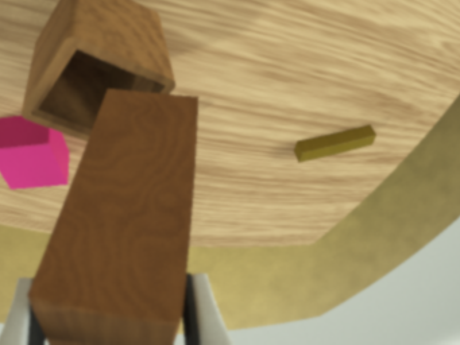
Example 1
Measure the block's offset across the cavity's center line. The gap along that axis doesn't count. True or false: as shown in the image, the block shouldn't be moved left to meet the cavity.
False
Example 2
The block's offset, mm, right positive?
19.8 mm
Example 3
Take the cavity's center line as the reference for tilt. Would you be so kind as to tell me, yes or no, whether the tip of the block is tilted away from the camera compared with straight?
Yes
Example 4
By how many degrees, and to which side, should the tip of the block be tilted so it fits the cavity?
13° to the left
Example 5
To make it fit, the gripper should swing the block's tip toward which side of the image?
Left
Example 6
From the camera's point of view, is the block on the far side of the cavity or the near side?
The far side
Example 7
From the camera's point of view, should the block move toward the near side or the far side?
Toward the near side.
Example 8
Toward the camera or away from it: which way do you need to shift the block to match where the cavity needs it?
Toward
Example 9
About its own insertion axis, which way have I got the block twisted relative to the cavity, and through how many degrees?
Counterclockwise, through 32 degrees.
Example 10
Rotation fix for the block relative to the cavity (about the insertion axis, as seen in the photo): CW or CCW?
CW
